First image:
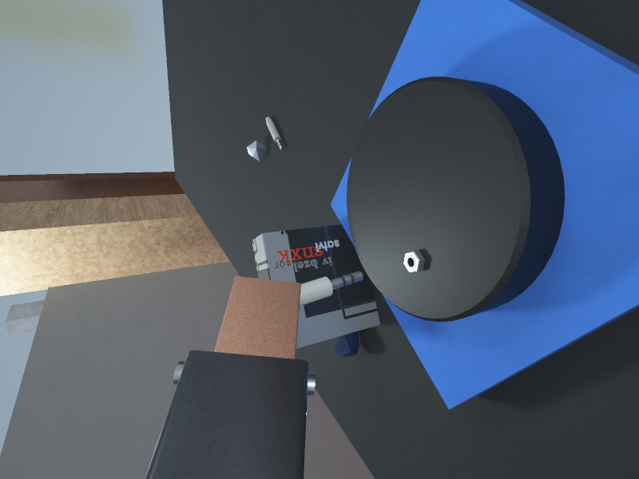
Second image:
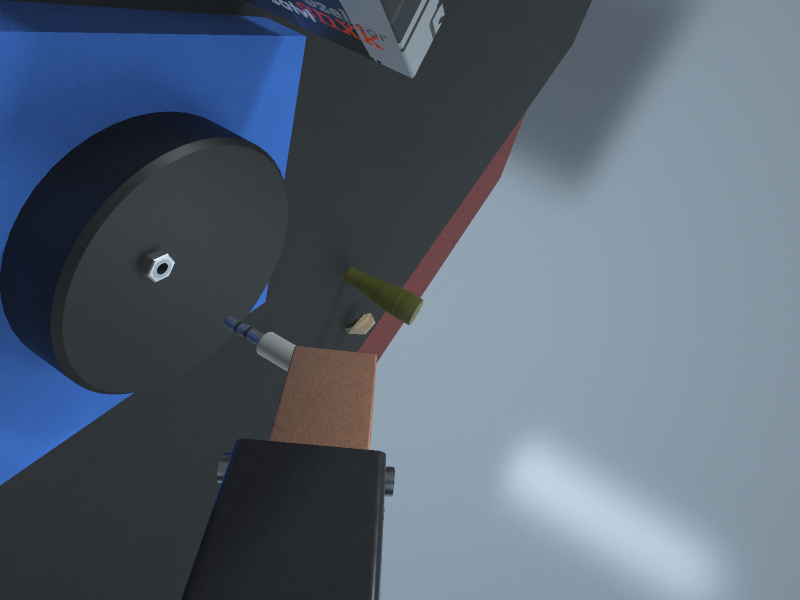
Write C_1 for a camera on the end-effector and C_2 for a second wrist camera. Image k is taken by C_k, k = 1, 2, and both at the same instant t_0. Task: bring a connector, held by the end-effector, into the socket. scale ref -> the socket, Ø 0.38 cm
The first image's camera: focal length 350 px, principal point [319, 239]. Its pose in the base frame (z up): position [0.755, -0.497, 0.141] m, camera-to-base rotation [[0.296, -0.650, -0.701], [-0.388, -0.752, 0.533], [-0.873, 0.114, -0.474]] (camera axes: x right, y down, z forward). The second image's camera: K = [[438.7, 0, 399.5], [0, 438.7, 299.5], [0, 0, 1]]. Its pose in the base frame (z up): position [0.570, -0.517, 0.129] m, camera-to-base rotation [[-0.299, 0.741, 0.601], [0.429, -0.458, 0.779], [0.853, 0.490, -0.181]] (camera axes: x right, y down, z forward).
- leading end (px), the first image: [361, 275]
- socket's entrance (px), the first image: [410, 262]
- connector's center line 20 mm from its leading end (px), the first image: [312, 291]
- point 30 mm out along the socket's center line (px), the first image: [349, 274]
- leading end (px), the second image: [227, 320]
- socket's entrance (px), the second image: [162, 268]
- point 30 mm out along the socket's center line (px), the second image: [243, 319]
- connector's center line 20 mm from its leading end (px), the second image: [283, 353]
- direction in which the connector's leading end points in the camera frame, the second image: [-0.86, -0.43, 0.29]
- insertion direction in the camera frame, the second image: [-0.85, -0.49, 0.18]
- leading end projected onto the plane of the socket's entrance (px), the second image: [156, 275]
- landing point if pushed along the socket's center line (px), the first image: [415, 264]
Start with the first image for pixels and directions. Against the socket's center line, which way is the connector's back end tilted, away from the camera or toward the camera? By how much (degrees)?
away, 4.1 degrees
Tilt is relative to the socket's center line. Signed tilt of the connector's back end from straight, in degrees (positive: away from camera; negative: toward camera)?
+4.1°
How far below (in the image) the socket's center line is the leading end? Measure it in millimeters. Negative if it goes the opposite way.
1
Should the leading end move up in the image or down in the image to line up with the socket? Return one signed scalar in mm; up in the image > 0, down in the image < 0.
1
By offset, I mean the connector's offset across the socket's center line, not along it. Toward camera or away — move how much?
2 mm away from the camera.
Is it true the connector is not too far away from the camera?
Yes
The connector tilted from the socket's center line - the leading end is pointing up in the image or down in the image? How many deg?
up, 5.8 degrees
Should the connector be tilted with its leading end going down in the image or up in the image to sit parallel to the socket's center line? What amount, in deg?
down, 5.8 degrees
